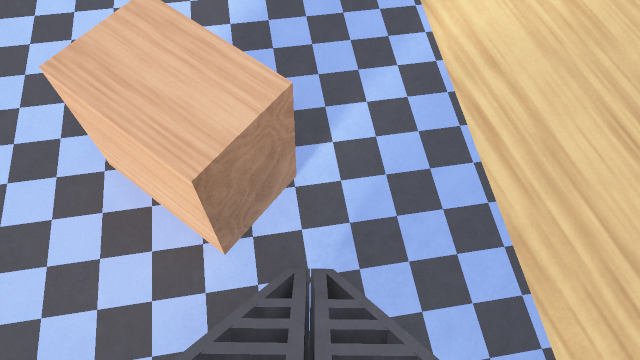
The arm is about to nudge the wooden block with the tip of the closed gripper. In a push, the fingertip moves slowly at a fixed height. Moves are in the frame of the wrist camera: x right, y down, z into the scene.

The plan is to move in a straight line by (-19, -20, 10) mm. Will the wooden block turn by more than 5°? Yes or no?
No
